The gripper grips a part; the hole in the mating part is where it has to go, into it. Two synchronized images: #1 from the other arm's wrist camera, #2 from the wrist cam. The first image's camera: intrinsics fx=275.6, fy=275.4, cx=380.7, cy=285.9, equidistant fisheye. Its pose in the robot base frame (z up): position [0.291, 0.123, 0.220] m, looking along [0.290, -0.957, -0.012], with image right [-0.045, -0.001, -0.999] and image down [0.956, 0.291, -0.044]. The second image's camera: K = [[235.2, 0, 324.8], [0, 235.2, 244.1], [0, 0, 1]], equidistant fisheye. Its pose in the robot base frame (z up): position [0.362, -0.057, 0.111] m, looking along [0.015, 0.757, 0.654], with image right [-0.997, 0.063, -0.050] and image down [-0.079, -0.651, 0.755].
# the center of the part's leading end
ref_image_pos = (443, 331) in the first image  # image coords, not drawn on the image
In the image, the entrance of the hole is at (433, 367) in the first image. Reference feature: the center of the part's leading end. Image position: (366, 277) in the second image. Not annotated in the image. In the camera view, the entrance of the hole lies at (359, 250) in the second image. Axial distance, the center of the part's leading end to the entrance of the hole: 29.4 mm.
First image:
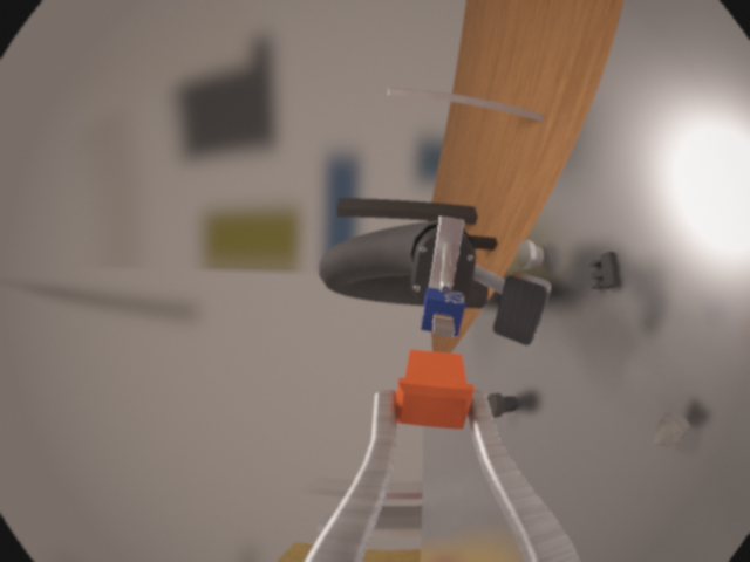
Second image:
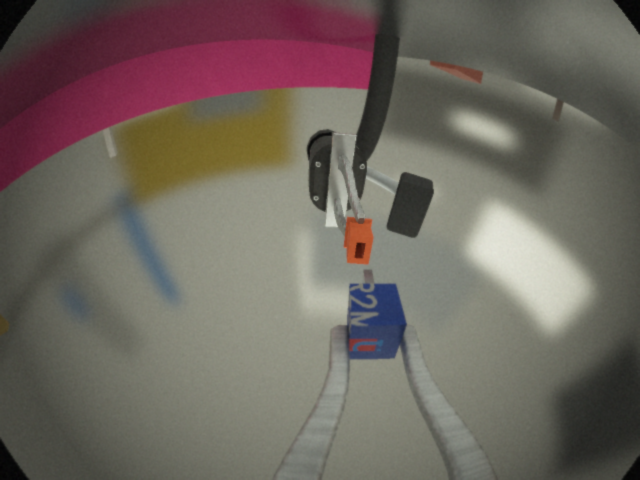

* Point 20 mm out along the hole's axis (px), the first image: (434, 341)
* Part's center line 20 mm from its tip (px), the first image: (442, 315)
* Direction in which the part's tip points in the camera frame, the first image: [-0.18, 0.28, -0.94]
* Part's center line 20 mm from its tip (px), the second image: (371, 309)
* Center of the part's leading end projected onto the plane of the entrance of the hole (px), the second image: (361, 244)
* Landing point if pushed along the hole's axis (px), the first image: (445, 367)

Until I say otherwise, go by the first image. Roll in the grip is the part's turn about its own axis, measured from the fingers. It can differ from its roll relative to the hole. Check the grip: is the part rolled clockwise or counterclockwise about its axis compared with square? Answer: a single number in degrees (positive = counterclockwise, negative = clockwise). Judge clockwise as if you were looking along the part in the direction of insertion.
0

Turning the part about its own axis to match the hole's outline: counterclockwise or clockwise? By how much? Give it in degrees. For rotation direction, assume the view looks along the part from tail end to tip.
4 degrees clockwise

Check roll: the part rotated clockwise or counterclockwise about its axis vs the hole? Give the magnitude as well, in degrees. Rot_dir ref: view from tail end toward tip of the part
4 degrees counterclockwise

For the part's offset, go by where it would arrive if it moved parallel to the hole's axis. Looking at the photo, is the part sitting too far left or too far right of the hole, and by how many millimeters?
Too far right, 4.3 mm

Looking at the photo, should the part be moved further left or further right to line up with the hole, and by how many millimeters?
Further left, 4.3 mm

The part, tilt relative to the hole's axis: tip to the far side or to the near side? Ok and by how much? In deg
0 degrees

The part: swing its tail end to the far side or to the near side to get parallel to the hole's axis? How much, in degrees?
0 degrees

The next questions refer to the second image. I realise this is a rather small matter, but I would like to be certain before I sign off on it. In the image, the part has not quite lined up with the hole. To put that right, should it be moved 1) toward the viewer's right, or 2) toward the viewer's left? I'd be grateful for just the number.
2
